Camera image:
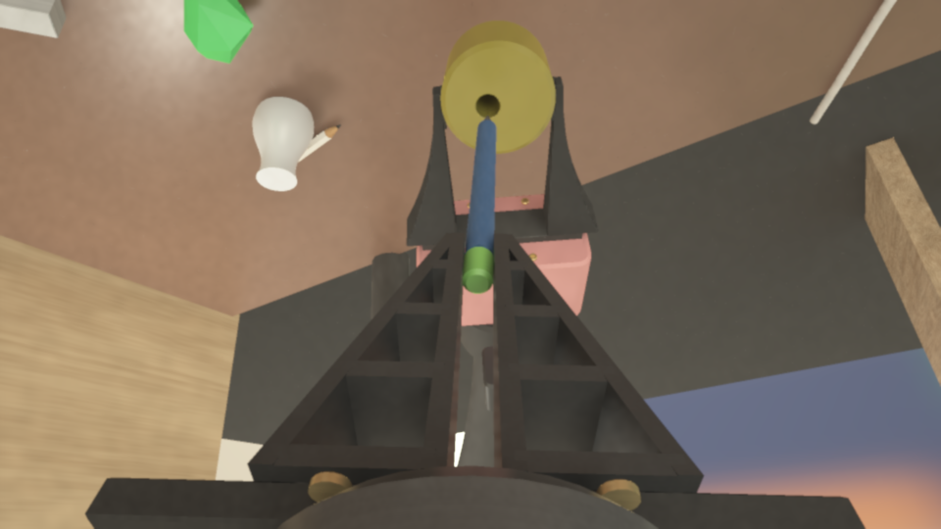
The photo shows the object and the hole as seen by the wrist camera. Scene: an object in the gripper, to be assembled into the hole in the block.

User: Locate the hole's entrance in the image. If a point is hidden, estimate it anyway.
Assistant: x=487, y=106
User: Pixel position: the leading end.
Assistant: x=487, y=116
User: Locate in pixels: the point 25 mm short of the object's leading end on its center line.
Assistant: x=486, y=139
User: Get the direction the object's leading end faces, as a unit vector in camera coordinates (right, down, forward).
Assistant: [0.05, -0.56, 0.83]
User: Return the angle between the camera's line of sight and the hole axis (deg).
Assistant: 20
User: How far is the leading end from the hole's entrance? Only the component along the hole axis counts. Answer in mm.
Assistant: 22.4 mm
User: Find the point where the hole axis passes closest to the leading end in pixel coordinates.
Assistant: x=487, y=125
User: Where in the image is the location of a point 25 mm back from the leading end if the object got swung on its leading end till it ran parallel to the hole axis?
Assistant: x=487, y=141
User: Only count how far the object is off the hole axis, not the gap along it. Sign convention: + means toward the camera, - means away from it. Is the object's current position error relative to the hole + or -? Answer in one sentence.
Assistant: The error is +.
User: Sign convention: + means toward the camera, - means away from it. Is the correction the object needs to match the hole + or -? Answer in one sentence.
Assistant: The correction is -.
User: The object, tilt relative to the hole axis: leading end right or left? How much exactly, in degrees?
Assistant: 1° right
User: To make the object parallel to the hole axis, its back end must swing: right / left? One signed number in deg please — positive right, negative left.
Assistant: 1
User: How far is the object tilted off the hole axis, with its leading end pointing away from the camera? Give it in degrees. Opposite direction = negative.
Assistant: 1
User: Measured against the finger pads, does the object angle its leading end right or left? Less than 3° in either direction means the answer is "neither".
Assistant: neither
